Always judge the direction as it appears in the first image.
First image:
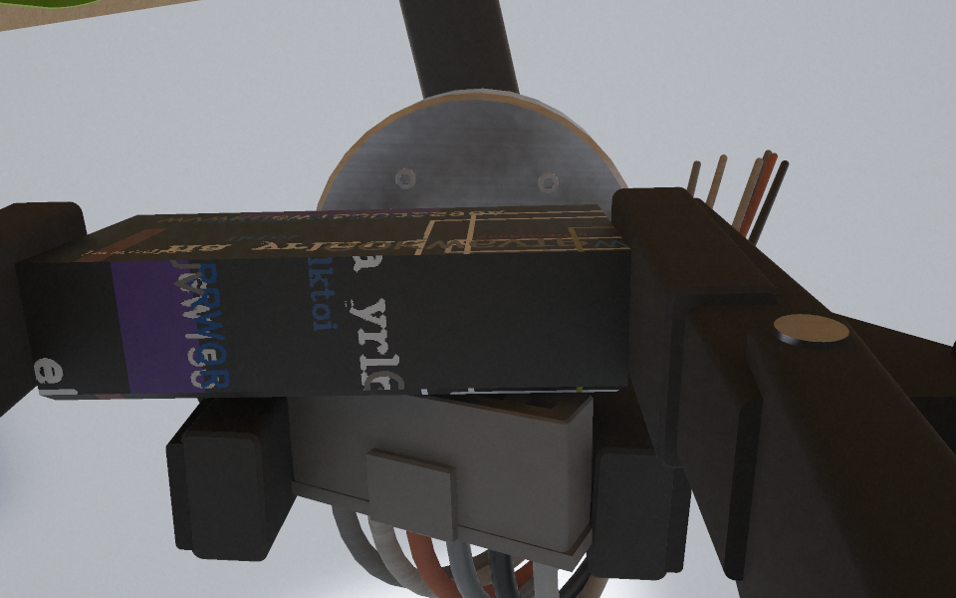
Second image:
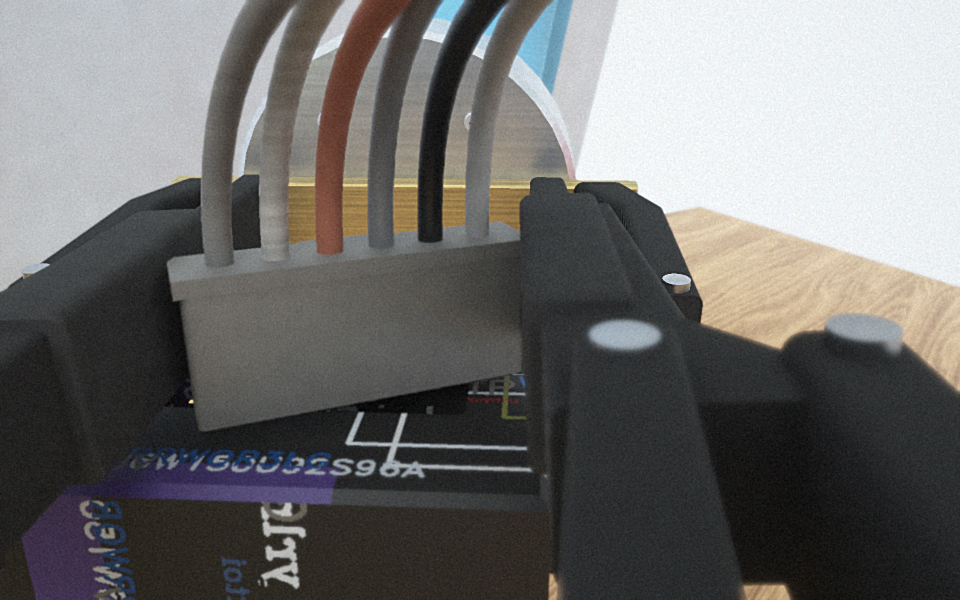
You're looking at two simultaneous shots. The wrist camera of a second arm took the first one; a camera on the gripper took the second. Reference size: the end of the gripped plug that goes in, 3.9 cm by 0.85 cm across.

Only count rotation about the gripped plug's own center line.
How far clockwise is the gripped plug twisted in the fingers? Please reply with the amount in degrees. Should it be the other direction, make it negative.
25.3
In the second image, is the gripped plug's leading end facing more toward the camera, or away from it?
Away
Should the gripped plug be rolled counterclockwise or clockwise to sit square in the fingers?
Counterclockwise
